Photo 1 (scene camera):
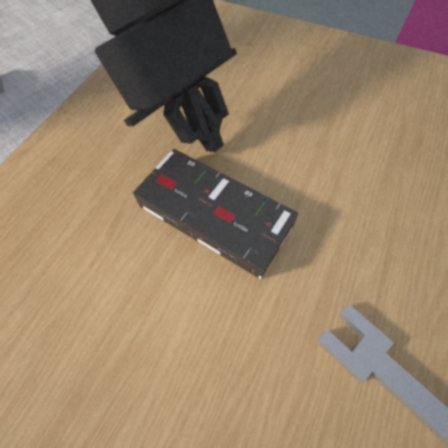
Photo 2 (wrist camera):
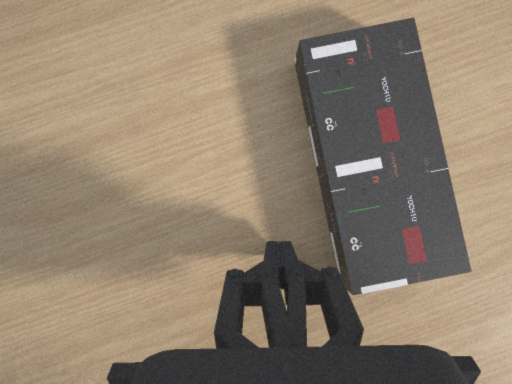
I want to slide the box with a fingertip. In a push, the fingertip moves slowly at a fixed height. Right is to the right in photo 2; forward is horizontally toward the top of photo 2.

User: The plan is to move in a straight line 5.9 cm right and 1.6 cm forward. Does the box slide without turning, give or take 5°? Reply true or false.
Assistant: false
